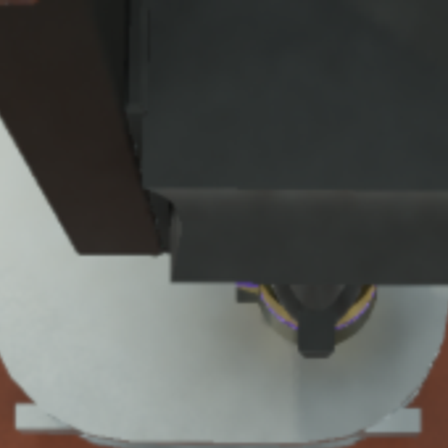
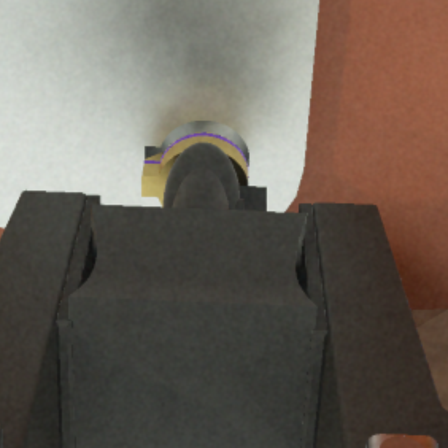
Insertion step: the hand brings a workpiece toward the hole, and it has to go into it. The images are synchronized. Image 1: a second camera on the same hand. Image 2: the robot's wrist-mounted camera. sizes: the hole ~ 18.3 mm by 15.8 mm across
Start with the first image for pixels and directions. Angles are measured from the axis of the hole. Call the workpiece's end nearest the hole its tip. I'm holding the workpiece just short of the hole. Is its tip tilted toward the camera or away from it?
Toward the camera.
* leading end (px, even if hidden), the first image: (317, 284)
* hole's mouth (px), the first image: (316, 285)
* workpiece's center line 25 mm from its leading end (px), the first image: (317, 198)
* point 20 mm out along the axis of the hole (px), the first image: (317, 231)
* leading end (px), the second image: (204, 161)
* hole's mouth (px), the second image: (204, 159)
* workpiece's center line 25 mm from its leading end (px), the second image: (199, 239)
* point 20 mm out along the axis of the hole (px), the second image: (200, 227)
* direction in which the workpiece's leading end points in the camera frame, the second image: [0.01, -0.44, 0.90]
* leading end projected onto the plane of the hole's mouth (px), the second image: (204, 159)
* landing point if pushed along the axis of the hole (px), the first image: (317, 285)
